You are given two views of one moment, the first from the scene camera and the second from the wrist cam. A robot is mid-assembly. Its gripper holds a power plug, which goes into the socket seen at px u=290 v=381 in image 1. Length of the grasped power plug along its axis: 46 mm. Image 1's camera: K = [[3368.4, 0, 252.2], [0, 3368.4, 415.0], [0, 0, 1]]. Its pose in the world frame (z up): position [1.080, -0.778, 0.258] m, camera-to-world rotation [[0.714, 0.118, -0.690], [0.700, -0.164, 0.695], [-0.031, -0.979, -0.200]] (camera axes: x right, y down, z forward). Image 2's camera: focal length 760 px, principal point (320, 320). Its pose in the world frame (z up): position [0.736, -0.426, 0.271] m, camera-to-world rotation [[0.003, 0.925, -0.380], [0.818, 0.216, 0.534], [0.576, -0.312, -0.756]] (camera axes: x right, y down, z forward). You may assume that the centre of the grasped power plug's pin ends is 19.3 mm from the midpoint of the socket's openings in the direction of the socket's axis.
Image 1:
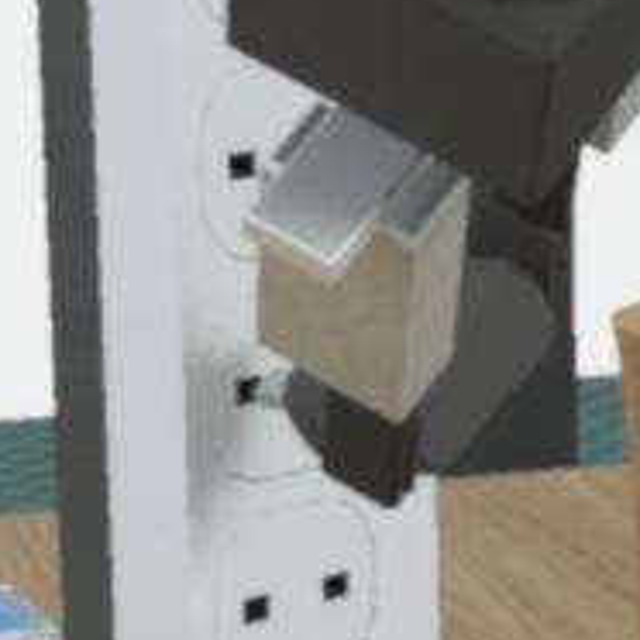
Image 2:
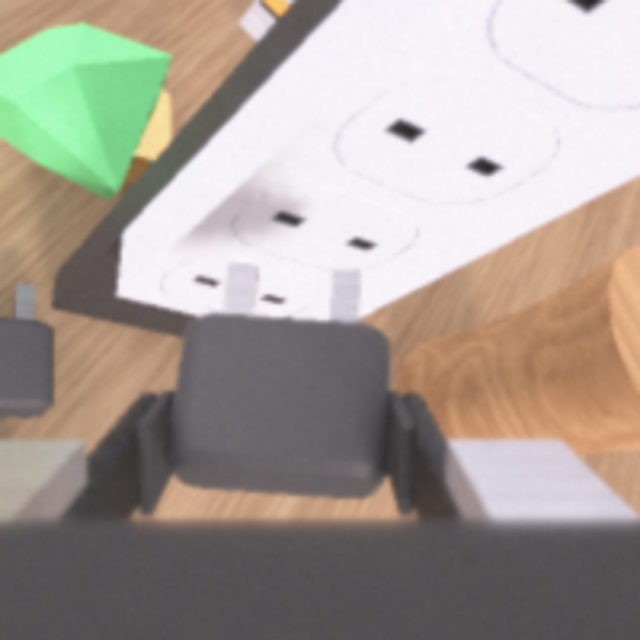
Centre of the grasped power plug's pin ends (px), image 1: (303, 346)
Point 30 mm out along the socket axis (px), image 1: (408, 399)
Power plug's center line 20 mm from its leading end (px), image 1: (376, 355)
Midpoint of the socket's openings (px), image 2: (326, 232)
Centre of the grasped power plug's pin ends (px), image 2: (295, 269)
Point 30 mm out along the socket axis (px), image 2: (327, 346)
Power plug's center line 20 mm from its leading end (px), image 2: (287, 354)
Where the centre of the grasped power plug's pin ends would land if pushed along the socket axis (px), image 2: (296, 191)
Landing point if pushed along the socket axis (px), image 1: (227, 335)

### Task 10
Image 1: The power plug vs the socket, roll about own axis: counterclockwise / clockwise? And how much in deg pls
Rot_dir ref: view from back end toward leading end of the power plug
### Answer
34° counterclockwise

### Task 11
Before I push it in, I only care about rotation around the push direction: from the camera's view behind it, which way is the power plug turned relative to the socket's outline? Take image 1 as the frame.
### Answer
Counterclockwise

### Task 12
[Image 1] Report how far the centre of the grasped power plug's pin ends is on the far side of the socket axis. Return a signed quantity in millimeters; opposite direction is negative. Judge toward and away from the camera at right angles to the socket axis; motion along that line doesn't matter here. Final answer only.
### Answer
-19

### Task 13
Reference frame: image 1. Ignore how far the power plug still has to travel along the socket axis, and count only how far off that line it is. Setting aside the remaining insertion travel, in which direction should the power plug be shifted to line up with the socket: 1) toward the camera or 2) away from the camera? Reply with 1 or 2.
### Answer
2

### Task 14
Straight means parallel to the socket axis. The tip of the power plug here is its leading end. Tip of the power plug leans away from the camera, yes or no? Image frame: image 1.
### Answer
Yes

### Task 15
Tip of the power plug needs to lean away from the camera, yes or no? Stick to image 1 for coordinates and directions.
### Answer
No
